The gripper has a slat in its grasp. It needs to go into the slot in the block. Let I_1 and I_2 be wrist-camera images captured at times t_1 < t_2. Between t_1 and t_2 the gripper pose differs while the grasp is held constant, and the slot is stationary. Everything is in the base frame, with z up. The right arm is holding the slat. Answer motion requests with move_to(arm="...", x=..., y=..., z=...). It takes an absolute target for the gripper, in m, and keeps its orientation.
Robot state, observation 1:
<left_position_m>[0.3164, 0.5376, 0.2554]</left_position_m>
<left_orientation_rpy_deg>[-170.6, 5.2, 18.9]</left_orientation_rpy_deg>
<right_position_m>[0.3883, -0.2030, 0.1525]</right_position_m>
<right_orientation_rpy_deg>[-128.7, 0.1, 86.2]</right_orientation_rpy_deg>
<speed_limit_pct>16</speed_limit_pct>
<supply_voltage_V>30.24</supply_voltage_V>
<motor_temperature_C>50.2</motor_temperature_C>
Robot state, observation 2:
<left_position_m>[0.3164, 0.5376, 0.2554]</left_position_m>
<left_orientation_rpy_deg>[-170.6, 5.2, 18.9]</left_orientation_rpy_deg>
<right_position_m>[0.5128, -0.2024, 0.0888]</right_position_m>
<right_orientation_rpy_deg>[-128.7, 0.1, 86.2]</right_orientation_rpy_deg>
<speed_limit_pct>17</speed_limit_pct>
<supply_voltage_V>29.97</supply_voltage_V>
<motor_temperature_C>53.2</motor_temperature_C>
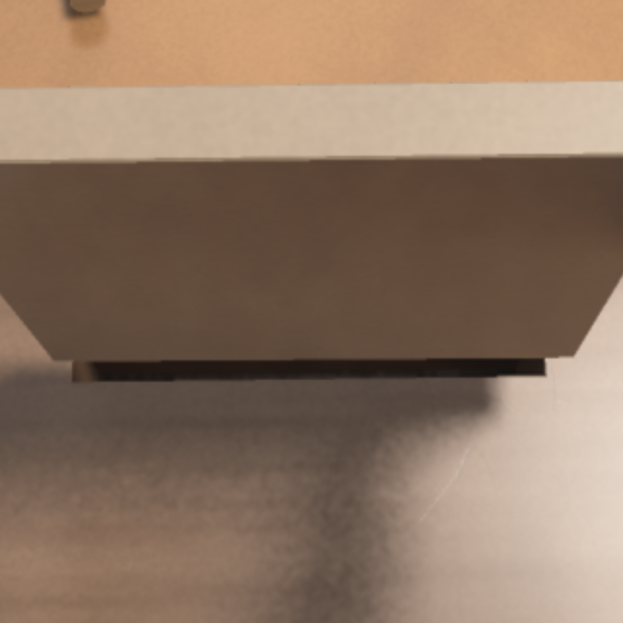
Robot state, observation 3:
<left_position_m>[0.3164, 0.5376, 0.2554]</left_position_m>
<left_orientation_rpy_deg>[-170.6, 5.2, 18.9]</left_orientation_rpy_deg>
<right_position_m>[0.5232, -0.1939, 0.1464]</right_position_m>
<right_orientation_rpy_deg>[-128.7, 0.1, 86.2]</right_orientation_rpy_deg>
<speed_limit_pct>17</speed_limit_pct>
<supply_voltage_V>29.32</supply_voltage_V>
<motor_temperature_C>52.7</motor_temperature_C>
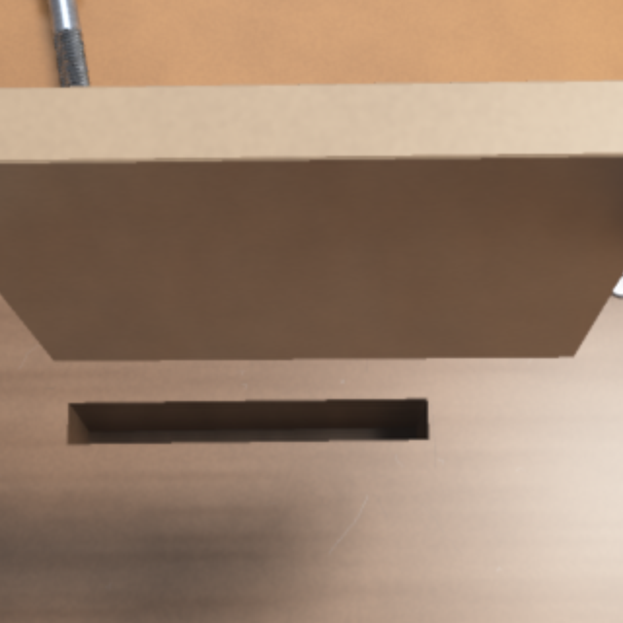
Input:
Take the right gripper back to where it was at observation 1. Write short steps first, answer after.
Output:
Now at [0.5232, -0.1939, 0.1464]
Move by [-0.1349, -0.0091, 0.0061]
x: 0.5232 - 0.1349 = 0.3883
y: -0.1939 - 0.0091 = -0.2030
z: 0.1464 + 0.0061 = 0.1525
Answer: move_to(arm="right", x=0.3883, y=-0.2030, z=0.1525)
